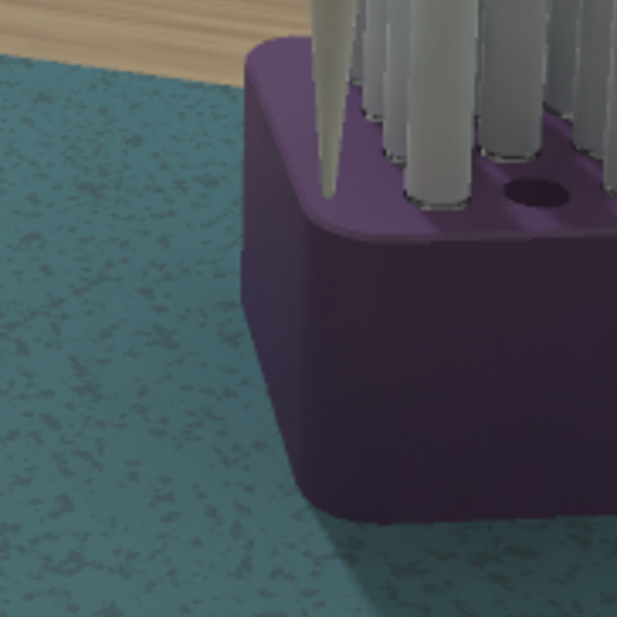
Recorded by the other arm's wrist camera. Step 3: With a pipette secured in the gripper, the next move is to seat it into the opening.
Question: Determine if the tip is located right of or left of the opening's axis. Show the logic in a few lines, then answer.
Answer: Tip at (328, 194), opening at (536, 192)
Gap along the axis ≈ 8.8 mm
Pushed straight in, it lands at (326, 253)
Its miss has a component of 207.4 px left
Scale that way ≈ 7.17 px/mm
Offset = 207.4 / 7.17 = 28.9 mm
Answer: Left

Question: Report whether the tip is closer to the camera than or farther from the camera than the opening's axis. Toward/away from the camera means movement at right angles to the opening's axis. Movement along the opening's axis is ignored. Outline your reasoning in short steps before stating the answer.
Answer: Tip at (328, 194), opening at (536, 192)
Gap along the axis ≈ 8.8 mm
Pushed straight in, it lands at (326, 253)
Its miss has a component of 78.5 px closer to the camera
Scale that way ≈ 3.21 px/mm
Offset = 78.5 / 3.21 = 24.5 mm
Answer: Closer

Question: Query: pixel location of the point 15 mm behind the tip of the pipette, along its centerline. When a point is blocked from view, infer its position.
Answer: (331, 93)

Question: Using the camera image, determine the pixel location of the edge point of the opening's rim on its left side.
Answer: (502, 189)
